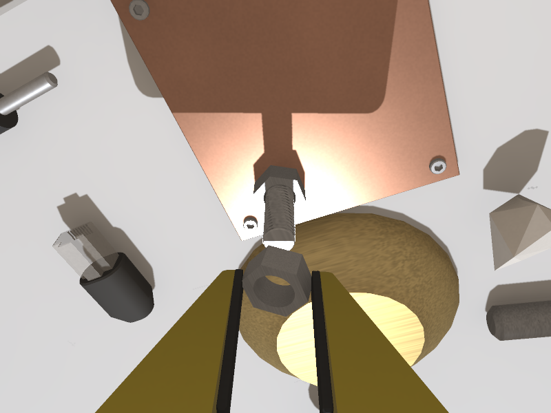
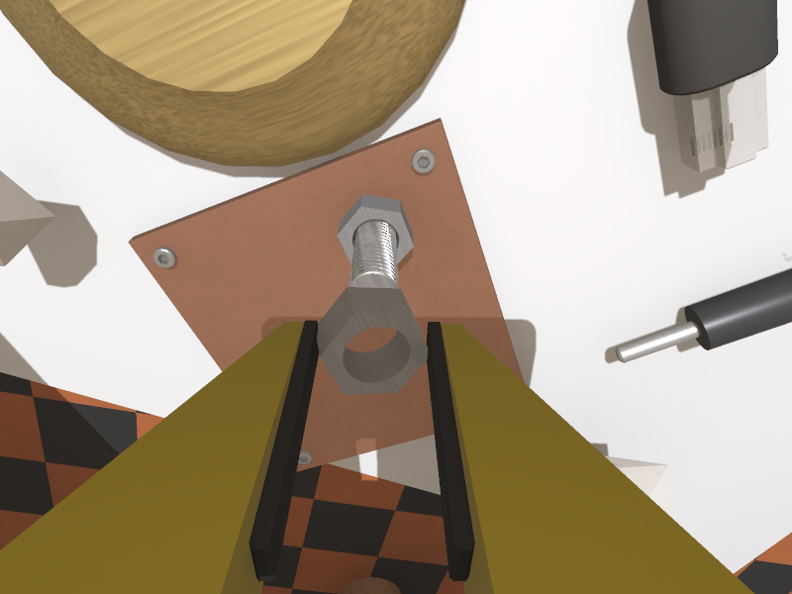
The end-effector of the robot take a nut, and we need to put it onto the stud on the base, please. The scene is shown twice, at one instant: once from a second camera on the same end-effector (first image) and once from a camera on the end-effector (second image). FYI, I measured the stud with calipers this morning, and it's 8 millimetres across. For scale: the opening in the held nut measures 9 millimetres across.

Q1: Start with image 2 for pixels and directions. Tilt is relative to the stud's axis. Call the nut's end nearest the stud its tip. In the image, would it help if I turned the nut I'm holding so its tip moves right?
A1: Yes

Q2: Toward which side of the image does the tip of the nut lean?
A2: Left
